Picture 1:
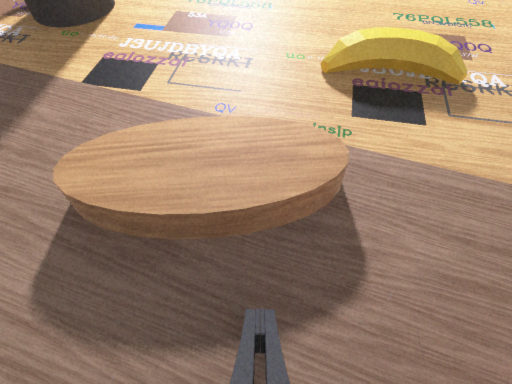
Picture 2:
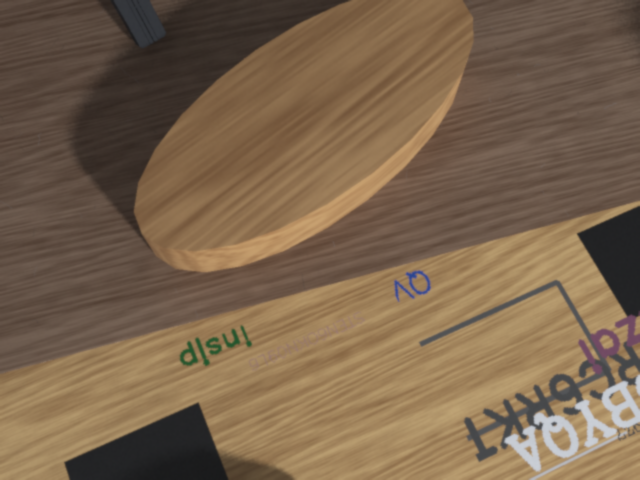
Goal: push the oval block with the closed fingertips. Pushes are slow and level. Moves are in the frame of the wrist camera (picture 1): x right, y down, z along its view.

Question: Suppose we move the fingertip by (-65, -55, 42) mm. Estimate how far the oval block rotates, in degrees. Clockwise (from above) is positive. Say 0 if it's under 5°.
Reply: 20
